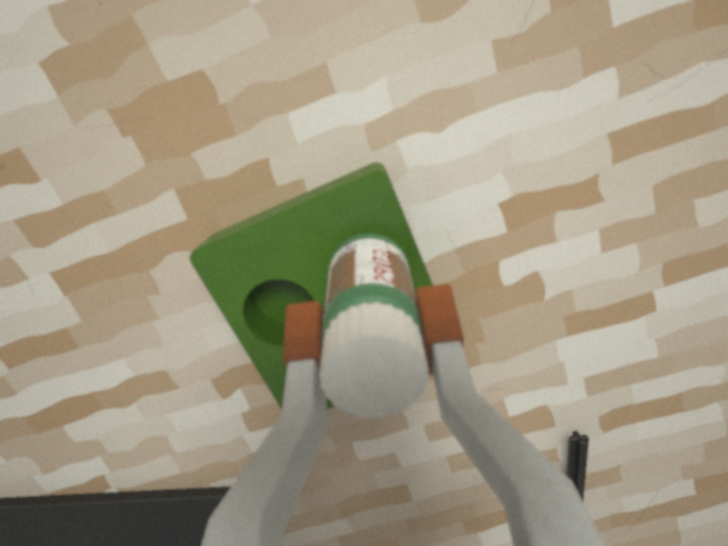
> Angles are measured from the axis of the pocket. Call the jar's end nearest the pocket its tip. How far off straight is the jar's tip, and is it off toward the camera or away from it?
7°, toward the camera
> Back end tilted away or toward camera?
away
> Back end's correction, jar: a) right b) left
b
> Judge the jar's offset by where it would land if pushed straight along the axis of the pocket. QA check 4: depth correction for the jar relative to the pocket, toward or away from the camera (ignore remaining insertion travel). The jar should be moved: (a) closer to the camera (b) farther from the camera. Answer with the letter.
b
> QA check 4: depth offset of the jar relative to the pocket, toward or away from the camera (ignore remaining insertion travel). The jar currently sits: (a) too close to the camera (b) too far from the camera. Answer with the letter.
a
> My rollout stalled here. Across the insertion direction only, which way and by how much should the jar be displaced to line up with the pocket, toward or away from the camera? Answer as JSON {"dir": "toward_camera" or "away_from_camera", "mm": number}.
{"dir": "away_from_camera", "mm": 24.4}
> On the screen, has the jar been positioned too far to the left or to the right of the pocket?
It has been positioned too far to the right.
